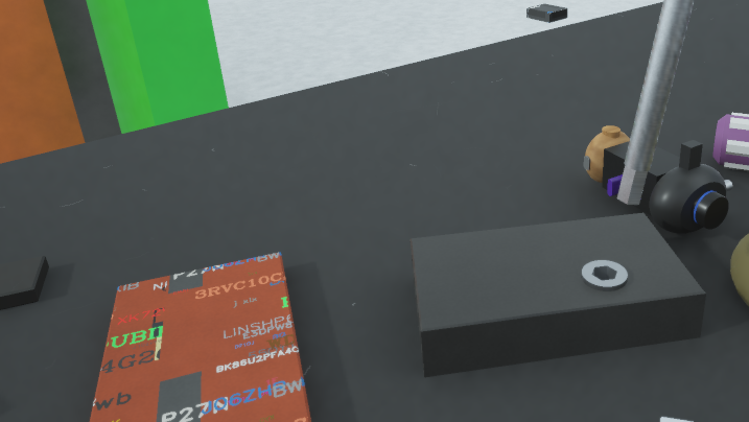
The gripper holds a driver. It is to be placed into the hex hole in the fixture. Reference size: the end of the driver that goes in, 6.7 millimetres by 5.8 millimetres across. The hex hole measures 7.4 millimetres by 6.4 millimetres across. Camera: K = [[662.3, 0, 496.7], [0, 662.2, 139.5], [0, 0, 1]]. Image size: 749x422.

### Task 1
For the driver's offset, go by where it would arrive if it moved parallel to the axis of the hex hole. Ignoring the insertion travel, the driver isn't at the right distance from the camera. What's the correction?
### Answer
Move it farther from the camera.
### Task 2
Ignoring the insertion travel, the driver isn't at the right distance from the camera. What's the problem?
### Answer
It's too close to the camera.
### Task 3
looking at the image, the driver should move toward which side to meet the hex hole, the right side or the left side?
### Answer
the left side
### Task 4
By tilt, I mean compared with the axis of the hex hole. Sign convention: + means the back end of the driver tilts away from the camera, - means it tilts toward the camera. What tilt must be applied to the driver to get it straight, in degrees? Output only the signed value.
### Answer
-3
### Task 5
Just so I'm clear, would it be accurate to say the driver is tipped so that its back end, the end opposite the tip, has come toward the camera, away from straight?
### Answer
No
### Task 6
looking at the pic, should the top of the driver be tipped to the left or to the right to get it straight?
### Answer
left
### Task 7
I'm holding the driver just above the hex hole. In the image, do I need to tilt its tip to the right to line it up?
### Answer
Yes
